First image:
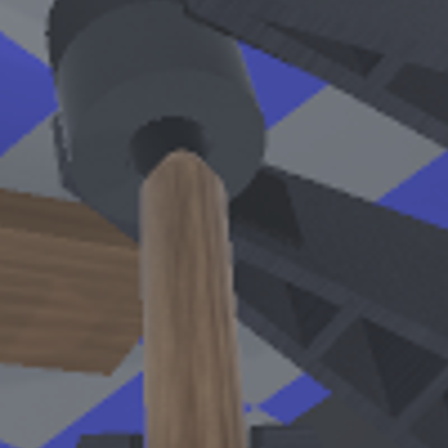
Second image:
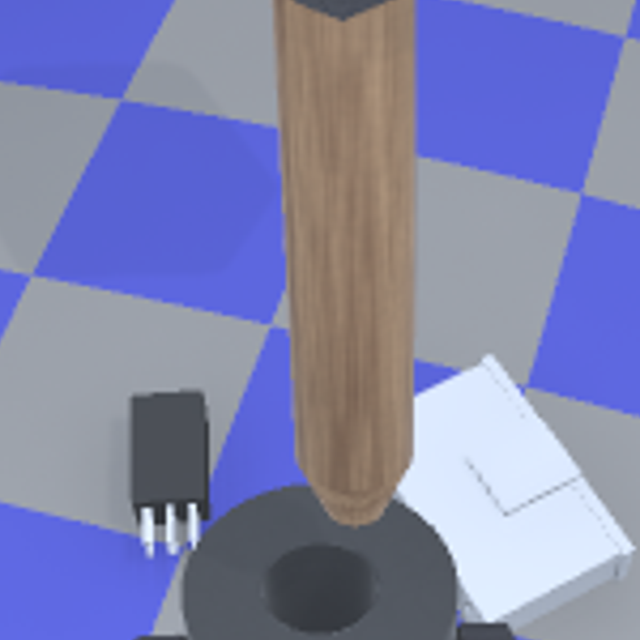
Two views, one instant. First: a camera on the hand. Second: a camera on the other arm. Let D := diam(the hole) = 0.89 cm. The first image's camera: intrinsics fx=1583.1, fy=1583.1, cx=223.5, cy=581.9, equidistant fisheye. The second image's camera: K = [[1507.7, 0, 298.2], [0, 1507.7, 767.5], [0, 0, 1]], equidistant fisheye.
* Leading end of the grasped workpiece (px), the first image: (181, 167)
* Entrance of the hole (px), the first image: (168, 150)
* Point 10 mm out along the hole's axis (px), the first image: (184, 209)
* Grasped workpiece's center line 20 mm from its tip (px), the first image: (187, 288)
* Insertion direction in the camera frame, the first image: [-0.18, -0.80, 0.57]
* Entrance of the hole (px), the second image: (319, 585)
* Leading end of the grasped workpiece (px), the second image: (355, 507)
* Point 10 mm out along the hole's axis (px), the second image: (316, 500)
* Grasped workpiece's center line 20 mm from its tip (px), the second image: (350, 277)
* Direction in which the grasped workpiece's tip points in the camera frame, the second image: [0.04, 0.65, 0.76]
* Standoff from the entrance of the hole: 7.1 mm
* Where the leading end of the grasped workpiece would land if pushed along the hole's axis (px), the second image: (355, 567)
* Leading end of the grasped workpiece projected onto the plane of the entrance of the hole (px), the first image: (170, 126)
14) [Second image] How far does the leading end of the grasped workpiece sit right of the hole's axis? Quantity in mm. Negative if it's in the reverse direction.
2.9
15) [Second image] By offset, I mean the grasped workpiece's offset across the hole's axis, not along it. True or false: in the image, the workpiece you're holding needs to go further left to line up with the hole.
True
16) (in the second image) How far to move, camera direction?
1.7 mm toward the camera.
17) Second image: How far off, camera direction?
1.7 mm too far from the camera.
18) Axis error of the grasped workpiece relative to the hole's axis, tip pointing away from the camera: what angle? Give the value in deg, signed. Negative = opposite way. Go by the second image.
-9
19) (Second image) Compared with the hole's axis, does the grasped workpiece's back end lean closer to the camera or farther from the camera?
Farther
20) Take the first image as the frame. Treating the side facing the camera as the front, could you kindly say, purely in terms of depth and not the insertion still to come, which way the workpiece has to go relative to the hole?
Toward the back
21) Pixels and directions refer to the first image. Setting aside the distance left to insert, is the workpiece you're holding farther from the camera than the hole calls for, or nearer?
Nearer
